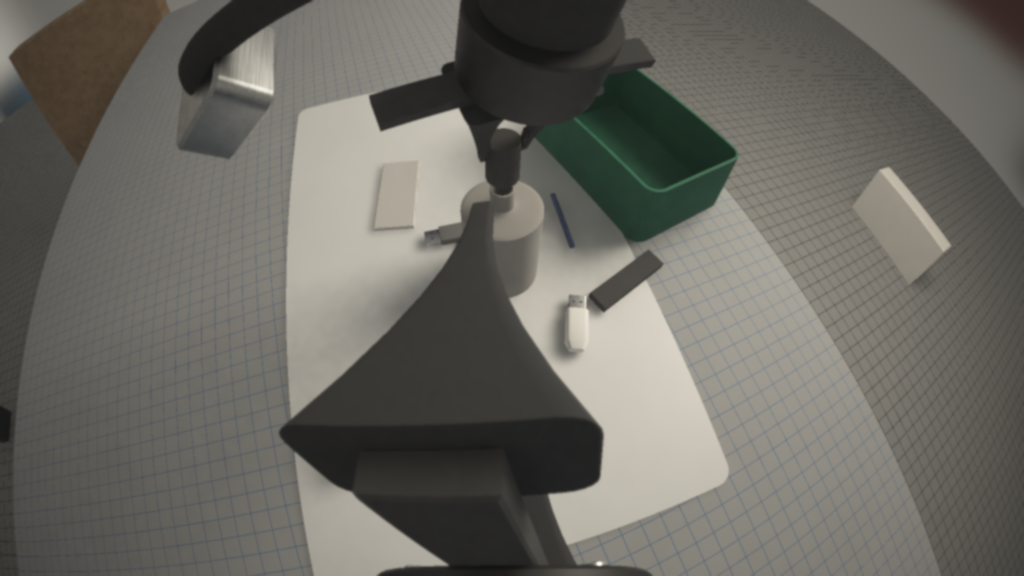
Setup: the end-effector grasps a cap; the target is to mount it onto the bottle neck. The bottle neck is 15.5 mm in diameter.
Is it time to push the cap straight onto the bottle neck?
Yes. It's lined up and straight, so guide it straight on.
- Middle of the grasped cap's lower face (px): (502, 176)
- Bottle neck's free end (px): (502, 188)
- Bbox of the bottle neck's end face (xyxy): [489, 179, 515, 197]
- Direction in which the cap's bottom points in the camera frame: [-0.02, 0.54, 0.84]
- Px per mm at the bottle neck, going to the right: 1.7
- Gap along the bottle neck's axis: 10.2 mm
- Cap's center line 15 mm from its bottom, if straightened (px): (502, 157)
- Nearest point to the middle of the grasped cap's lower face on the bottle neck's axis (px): (502, 176)
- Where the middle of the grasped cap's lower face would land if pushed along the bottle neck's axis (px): (502, 188)
